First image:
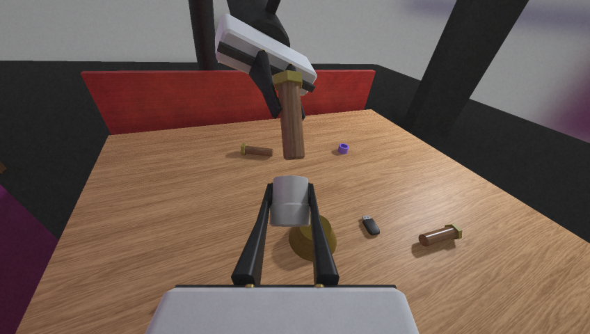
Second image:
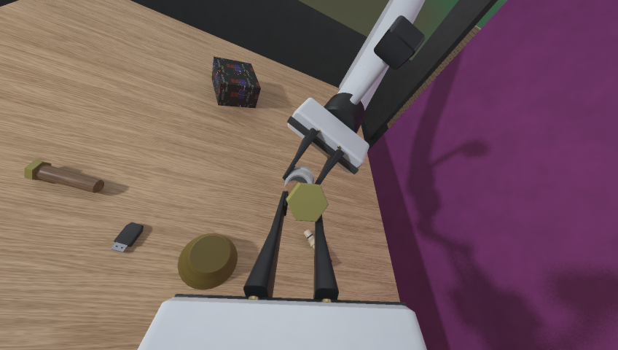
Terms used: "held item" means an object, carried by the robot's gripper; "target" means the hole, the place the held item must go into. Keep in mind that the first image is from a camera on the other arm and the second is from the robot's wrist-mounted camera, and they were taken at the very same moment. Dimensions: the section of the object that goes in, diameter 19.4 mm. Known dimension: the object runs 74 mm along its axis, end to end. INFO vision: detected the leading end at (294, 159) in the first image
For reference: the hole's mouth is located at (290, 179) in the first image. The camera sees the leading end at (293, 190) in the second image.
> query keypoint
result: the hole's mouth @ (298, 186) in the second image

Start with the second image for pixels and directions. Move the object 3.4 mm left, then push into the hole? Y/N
No. That move goes the wrong way. Tilt the object's rear end 10° left and 13° away from the camera, pivoting on its leading end. Move the object 3.4 mm right. Then slide it straight in.
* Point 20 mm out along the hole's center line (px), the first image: (290, 156)
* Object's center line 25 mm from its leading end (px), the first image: (292, 131)
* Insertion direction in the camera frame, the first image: [0.00, 0.96, -0.28]
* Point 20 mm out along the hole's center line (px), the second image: (296, 191)
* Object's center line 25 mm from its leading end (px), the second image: (297, 193)
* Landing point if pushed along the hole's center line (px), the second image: (295, 185)
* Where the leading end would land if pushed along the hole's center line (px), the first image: (294, 179)
